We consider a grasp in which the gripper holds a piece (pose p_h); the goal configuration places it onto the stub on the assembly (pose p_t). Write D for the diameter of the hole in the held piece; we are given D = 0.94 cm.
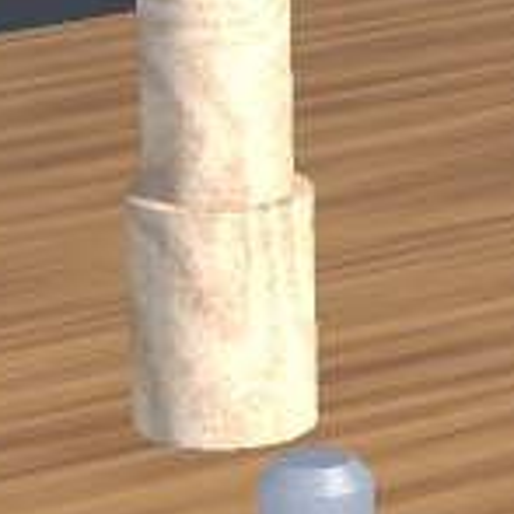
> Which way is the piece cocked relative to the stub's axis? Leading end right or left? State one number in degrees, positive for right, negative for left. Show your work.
Leading end at [225, 423]
20 mm back along its center line: [217, 157]
If it were straight, that would be at [222, 157]
The difference has a component of 4.9 px left
At about 13.86 px/mm, that's 4.9 / 13.86 = 0.4 mm
Its back end leans asin(0.4 / 20) = 1° that way, so its leading end points right
=> 1

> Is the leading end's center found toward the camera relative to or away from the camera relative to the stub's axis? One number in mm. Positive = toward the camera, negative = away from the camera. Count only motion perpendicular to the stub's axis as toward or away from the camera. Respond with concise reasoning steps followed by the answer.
Leading end at [225, 423], stub at [316, 456]
Gap along the axis ≈ 1.0 mm
Pushed straight on, it lands at [225, 435]
Its miss has a component of 21.2 px away from the camera
Scale that way ≈ 4.38 px/mm
Offset = 21.2 / 4.38 = 4.8 mm
=> -4.8

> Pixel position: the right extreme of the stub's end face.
[353, 456]

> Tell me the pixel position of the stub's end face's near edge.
[316, 469]

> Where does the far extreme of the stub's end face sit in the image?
[315, 444]

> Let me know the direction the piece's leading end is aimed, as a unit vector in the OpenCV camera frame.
[0.02, 0.89, 0.45]

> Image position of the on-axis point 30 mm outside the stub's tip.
[315, 48]

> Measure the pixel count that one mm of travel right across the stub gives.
13.6
